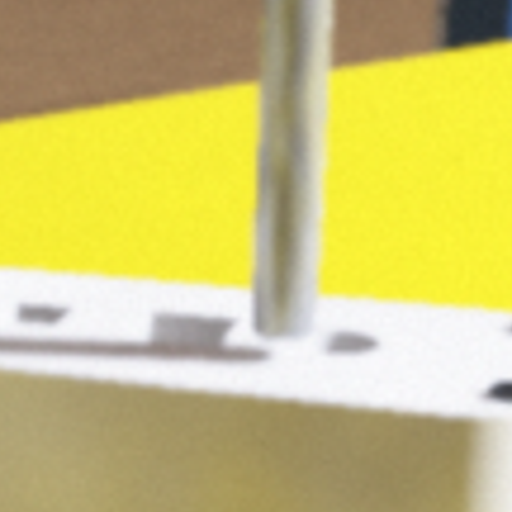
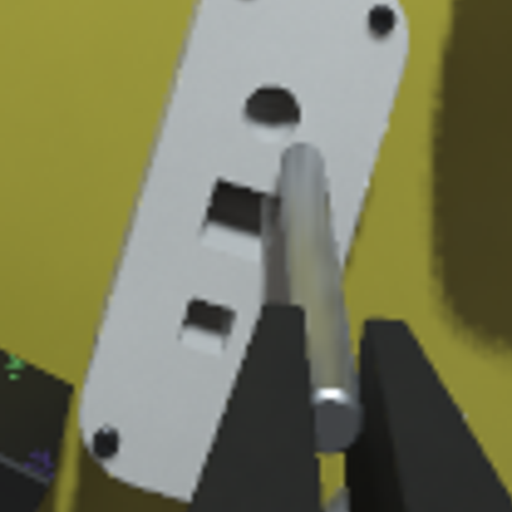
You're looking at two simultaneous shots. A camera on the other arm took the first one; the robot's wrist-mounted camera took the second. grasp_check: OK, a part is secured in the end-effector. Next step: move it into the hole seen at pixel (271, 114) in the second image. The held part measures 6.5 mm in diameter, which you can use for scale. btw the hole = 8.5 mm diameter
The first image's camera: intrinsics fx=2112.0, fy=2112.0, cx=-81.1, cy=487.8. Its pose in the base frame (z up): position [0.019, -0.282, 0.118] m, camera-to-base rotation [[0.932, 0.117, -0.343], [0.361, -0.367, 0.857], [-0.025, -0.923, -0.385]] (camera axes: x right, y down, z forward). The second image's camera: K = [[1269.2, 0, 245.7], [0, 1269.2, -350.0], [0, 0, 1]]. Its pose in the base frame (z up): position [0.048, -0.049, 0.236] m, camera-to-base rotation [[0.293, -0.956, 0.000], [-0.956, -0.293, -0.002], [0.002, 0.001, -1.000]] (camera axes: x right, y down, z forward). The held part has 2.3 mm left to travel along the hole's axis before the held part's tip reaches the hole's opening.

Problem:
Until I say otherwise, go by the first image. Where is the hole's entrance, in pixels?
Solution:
[339, 342]

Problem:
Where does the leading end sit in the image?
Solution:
[282, 334]

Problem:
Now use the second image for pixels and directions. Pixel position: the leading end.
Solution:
[301, 162]

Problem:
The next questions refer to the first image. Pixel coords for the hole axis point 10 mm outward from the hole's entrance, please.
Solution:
[344, 248]

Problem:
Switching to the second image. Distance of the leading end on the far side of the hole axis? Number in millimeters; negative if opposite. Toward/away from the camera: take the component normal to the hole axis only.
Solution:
6.6

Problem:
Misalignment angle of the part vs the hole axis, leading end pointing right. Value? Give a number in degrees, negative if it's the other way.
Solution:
0

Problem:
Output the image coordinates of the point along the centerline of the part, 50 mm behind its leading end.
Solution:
[322, 350]

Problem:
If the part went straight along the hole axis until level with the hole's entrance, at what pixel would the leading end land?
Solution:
[301, 156]

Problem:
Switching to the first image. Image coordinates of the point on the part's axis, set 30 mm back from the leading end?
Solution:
[295, 36]

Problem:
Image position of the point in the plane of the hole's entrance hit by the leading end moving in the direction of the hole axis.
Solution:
[281, 356]

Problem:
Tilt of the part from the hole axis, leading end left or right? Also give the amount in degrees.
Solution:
0°

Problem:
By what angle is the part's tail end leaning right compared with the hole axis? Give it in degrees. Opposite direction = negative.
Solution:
0
